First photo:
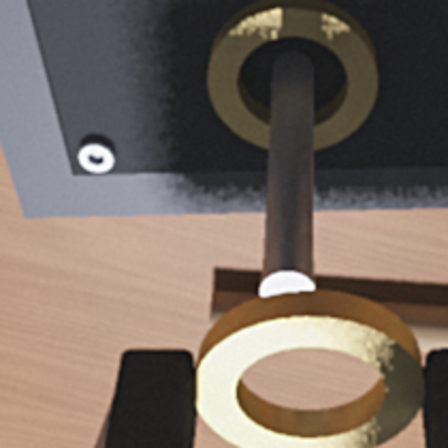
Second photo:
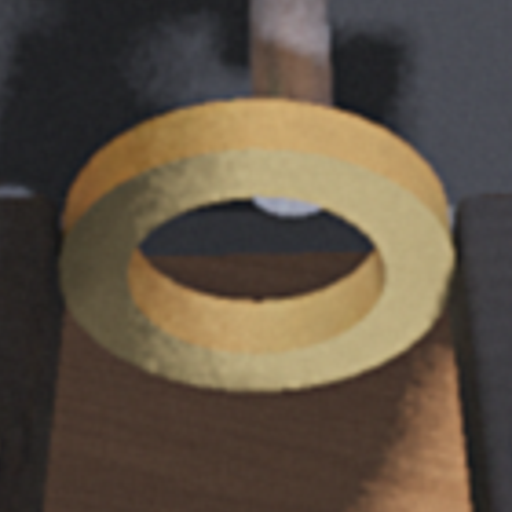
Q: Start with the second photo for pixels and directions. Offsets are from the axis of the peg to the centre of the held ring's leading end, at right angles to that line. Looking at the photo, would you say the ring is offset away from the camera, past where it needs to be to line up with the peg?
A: No
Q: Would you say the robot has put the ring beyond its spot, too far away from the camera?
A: No
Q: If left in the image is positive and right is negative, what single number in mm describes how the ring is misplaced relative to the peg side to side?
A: +2.5 mm
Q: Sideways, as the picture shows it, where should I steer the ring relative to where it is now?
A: Further right
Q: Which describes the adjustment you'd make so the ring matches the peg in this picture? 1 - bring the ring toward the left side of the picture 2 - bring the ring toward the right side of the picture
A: 2
